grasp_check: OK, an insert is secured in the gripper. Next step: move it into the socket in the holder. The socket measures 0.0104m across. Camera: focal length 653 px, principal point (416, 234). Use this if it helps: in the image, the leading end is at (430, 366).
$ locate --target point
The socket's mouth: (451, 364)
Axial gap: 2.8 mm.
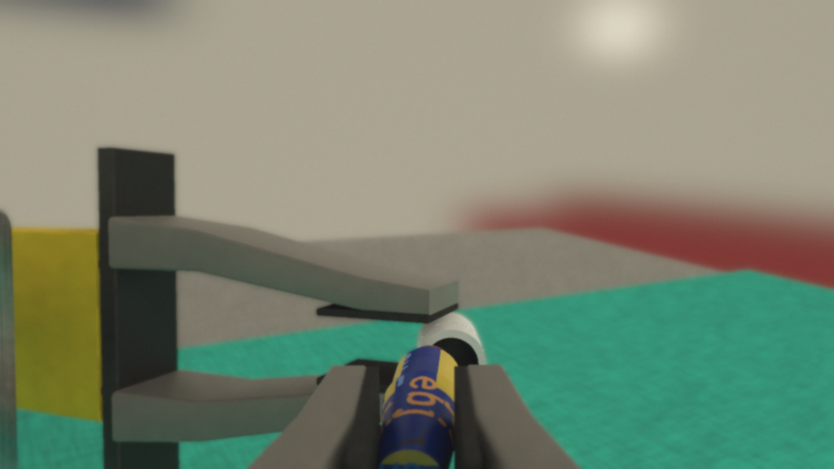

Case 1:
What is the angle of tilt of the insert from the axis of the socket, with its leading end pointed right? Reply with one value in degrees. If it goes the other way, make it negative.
4

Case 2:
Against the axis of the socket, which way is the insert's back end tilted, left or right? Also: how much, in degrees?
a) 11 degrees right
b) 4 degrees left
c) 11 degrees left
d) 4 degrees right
b

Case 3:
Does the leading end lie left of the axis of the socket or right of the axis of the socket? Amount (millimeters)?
4.4 mm left

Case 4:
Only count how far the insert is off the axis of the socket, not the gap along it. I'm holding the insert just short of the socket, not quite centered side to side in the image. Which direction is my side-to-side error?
Leftward.

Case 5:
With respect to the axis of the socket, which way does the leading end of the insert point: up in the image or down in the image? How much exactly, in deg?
6 degrees up

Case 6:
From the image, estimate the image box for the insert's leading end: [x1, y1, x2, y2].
[408, 345, 451, 386]

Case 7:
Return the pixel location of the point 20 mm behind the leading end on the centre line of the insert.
(423, 405)

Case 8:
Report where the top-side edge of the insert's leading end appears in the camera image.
(429, 345)

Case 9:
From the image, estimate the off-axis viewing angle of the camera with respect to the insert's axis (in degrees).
20

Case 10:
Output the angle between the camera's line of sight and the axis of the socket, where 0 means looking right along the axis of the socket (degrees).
14

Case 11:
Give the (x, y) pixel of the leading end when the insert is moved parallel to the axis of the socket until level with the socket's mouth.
(430, 363)
